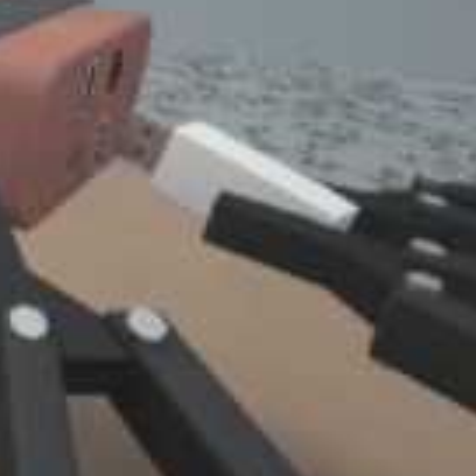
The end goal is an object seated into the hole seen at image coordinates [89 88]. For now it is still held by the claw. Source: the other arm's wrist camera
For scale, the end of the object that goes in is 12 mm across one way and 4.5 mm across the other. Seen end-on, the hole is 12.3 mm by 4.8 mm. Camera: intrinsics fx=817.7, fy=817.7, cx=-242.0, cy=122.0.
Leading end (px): (128, 128)
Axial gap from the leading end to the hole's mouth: 11.6 mm
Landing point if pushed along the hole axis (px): (79, 115)
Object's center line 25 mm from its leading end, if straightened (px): (247, 159)
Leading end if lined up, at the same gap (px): (138, 99)
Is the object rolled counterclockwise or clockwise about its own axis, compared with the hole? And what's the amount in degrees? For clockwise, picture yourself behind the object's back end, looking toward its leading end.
Can't tell exactly from this view: probably between 12° clockwise and 20° counterclockwise. A closer look or another angle would help.
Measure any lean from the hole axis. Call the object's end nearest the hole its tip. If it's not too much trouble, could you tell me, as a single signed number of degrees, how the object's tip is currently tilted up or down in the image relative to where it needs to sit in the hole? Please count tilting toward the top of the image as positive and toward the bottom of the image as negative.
+15°
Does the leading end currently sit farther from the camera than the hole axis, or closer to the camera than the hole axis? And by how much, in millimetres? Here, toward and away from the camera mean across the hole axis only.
Can't tell exactly from this view: somewhere between 11.0 mm closer and 3.0 mm farther. A closer look or another angle would help.
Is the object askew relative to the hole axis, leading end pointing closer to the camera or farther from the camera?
Farther
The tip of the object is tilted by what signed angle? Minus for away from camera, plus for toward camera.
-14°
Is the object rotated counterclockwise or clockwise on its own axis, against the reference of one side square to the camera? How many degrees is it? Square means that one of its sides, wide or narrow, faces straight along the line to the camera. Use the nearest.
Unclear from this view: somewhere between 1° clockwise and 31° counterclockwise. A closer look or another angle would help.
